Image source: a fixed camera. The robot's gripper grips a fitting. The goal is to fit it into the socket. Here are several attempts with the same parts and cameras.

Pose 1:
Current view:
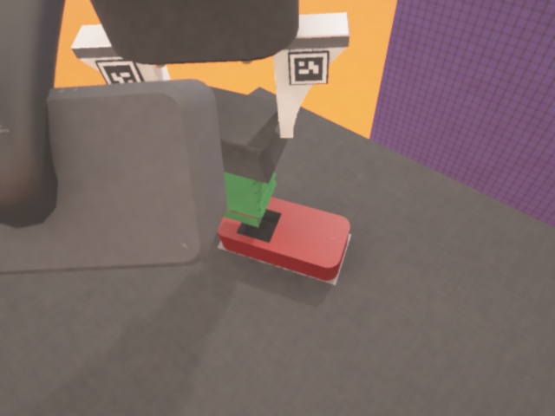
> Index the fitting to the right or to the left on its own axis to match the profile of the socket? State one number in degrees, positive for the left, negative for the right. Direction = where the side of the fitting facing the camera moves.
1

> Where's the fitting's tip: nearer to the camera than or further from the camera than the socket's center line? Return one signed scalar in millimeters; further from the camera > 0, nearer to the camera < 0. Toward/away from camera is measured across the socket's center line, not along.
4

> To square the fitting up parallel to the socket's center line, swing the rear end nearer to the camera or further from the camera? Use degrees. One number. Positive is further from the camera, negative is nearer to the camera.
1

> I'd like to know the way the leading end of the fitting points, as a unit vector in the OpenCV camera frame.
[0.04, 0.52, 0.85]

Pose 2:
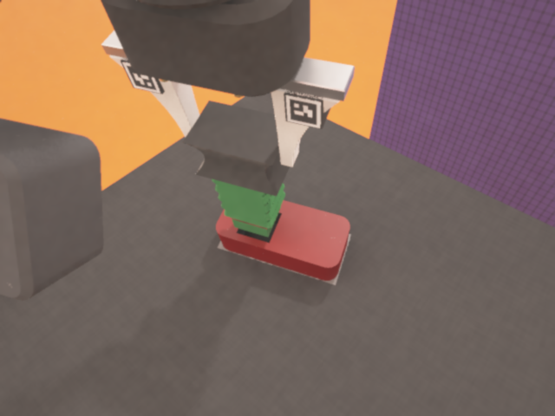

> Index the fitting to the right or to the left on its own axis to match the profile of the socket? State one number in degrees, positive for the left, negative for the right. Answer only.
0

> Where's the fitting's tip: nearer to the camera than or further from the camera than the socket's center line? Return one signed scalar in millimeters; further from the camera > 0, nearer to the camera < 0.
0

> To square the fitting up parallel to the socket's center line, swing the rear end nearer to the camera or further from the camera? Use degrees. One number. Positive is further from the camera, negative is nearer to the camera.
0

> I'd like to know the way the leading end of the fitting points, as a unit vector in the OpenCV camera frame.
[0.07, 0.53, 0.85]

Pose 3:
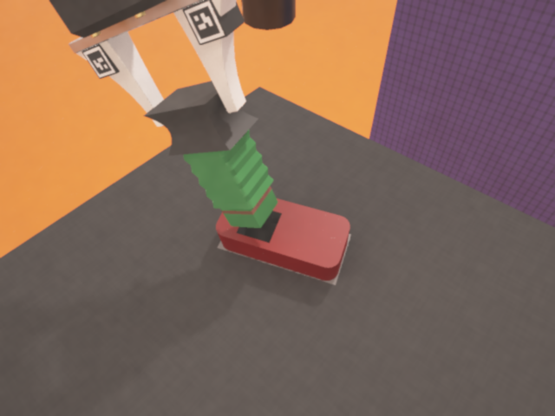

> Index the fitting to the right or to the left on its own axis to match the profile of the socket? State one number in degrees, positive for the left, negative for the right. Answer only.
-3

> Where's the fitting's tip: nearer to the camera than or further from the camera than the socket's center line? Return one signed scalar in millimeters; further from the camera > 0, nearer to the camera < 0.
-5

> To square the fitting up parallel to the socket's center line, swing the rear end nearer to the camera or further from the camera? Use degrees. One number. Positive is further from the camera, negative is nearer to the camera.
-25

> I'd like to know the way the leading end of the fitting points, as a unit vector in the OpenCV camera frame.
[0.37, 0.75, 0.54]

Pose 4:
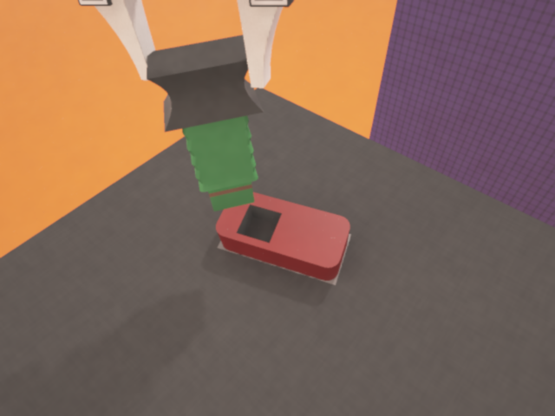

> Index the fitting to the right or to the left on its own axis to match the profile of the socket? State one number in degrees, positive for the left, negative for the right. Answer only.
35

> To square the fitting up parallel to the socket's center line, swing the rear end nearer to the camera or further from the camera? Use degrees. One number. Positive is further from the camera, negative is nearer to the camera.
-14

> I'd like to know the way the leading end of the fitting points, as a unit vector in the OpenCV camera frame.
[0.09, 0.72, 0.69]

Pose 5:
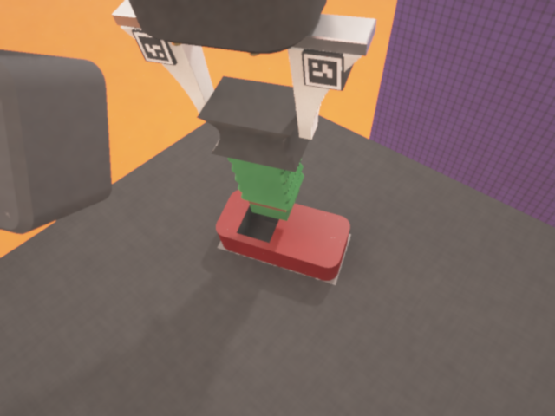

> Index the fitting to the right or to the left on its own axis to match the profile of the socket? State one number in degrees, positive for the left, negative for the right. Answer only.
0

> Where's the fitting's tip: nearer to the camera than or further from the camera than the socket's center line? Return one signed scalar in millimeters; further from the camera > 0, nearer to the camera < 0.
2

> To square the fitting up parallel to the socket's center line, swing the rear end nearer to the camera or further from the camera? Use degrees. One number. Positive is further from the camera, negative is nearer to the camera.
-1

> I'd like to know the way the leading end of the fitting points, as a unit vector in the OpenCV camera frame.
[0.12, 0.54, 0.83]
